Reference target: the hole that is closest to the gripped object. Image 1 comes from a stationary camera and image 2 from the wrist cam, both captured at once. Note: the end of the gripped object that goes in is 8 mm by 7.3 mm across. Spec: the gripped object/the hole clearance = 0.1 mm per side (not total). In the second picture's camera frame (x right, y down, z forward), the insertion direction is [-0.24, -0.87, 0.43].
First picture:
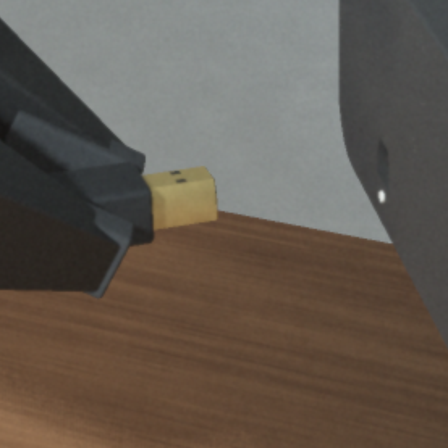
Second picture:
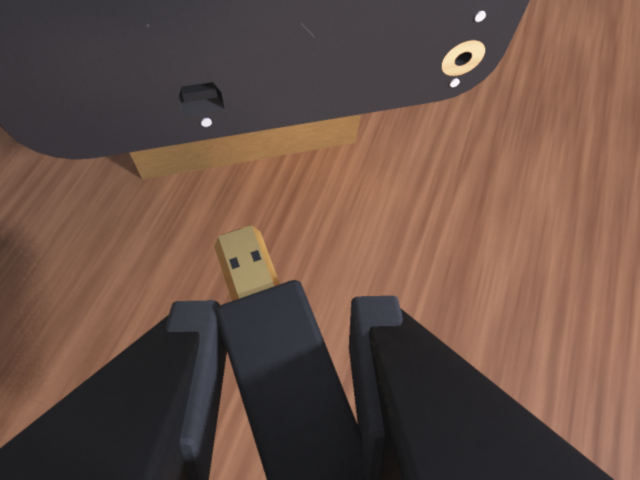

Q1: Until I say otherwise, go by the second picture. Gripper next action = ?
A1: Tilt the gripped object's rear end 7 degrees left, pivoting on its tip. Shift the gripped object 0.2 cm left and 0.2 cm towards the camera. Then push it straight in.
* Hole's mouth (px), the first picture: (383, 162)
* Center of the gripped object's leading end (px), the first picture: (210, 191)
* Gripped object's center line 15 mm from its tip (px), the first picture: (126, 204)
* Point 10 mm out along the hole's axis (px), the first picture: (326, 168)
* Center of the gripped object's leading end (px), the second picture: (237, 239)
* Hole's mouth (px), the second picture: (200, 98)
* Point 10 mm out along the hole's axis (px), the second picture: (208, 139)
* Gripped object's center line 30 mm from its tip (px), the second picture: (299, 414)
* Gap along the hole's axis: 3.1 cm
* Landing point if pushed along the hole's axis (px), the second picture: (210, 103)
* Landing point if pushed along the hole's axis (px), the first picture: (385, 175)
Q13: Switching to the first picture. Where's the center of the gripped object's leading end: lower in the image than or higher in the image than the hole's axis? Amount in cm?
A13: Lower, 0.2 cm
